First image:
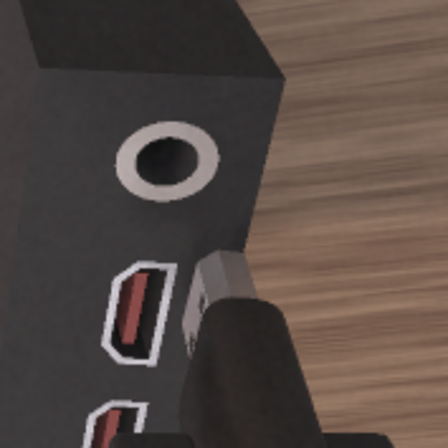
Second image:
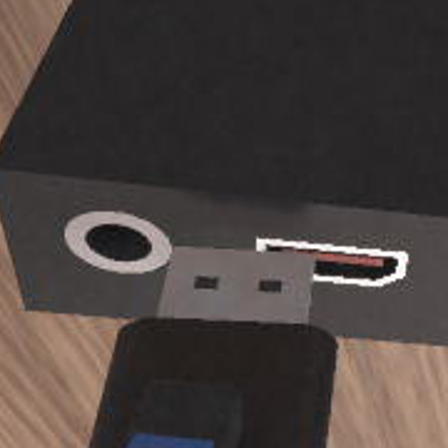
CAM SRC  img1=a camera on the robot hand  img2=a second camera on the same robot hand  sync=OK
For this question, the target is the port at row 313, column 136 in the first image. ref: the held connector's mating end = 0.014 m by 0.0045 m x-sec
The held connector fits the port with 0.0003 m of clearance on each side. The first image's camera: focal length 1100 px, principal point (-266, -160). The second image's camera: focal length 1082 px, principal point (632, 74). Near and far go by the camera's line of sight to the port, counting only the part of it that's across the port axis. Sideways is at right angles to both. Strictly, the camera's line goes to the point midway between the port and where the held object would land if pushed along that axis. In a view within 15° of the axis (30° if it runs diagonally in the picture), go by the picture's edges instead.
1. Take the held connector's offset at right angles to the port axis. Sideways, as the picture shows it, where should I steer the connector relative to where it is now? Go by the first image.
Further left

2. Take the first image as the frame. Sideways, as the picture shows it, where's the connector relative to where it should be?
Too far right

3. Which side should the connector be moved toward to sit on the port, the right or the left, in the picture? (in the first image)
left

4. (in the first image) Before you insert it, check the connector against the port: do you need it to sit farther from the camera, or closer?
Farther

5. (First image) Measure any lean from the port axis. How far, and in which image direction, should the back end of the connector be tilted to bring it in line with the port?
6° to the right

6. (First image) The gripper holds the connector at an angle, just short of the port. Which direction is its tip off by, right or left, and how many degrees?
Right, 6 degrees
